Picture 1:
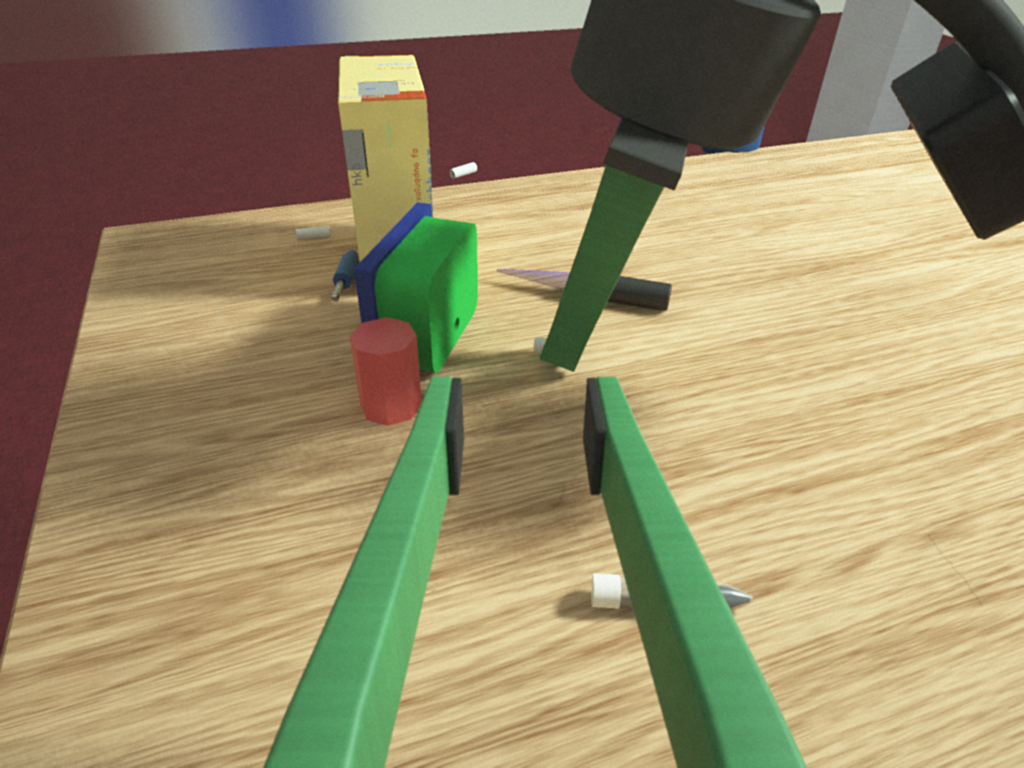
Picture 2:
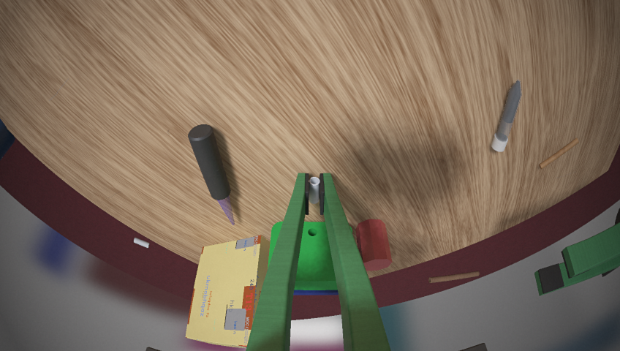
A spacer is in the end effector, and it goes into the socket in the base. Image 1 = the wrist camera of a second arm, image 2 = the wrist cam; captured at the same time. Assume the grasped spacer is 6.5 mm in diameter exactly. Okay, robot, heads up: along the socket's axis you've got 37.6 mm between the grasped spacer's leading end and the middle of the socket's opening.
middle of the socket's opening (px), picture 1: x=456, y=324
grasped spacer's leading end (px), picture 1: x=534, y=343
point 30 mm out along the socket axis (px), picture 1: x=519, y=335
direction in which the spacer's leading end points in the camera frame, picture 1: [-0.97, -0.14, 0.21]
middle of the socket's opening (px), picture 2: x=312, y=232
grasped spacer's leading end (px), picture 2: x=314, y=199
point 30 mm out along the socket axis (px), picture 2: x=313, y=210
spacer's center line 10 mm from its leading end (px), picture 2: x=314, y=190
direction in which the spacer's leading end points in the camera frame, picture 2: [0.00, 0.65, 0.76]
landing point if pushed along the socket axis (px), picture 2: x=312, y=228
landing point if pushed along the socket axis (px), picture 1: x=457, y=330
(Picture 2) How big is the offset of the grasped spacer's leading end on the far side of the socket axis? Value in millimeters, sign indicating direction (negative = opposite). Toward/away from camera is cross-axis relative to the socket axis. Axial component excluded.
3
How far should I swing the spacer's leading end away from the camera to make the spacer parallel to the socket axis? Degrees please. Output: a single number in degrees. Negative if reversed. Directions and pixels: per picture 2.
-2
